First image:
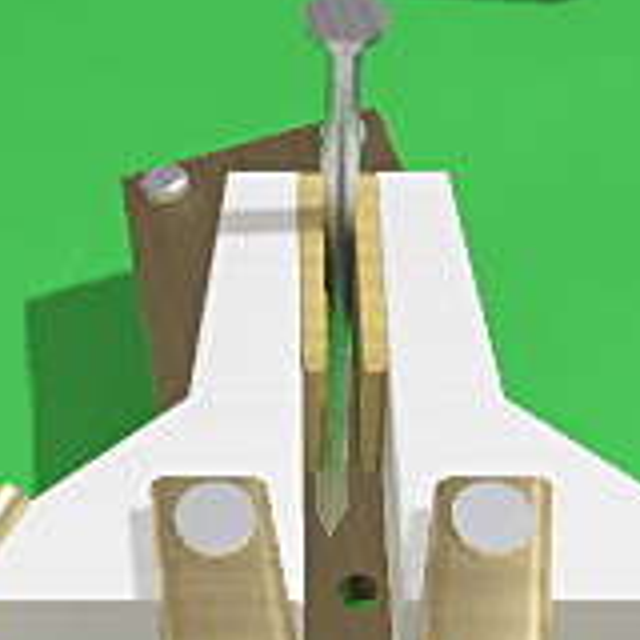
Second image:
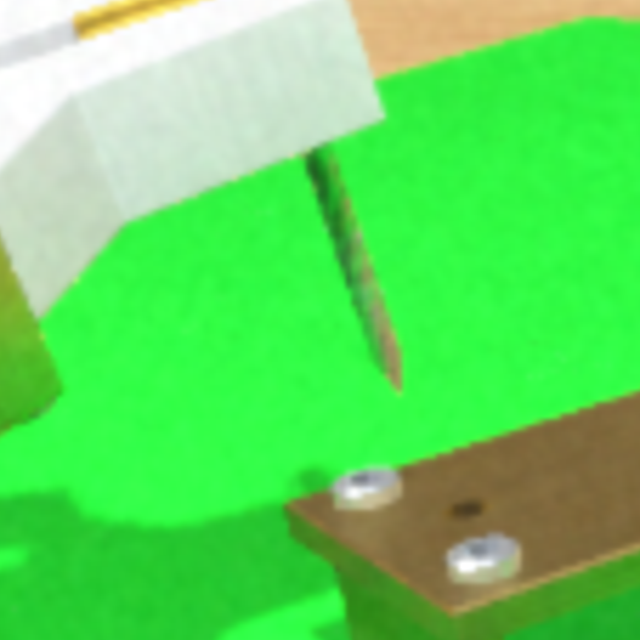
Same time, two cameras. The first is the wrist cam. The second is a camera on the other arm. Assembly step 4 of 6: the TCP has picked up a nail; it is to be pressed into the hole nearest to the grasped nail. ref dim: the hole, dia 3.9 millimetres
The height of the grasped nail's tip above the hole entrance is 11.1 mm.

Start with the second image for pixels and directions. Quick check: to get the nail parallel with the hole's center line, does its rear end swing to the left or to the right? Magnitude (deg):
6° right
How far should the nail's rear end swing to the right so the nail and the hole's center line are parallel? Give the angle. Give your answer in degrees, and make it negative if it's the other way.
+6
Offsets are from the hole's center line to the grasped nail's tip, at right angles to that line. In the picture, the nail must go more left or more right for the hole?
More right
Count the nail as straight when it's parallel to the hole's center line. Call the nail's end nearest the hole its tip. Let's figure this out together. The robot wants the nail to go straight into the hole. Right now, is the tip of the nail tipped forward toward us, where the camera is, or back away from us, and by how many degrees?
Back away from us, 14 degrees.
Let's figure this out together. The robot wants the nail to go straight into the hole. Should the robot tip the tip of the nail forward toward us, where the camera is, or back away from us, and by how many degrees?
Forward toward us, 14 degrees.
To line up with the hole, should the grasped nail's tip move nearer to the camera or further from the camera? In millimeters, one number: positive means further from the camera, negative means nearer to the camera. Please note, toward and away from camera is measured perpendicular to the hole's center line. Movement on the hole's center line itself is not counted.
0
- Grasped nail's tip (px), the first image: (329, 535)
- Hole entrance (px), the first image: (356, 592)
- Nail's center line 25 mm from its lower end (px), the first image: (335, 337)
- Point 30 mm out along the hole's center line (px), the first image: (284, 336)
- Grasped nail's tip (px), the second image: (399, 392)
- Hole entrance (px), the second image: (466, 510)
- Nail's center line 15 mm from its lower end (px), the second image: (344, 234)
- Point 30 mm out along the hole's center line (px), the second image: (396, 156)
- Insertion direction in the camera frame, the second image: [0.11, 0.92, 0.36]
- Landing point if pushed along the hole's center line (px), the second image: (424, 519)
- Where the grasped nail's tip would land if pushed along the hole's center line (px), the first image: (354, 624)
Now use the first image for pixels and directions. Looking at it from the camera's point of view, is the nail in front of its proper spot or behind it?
front
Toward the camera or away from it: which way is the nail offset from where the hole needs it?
Toward
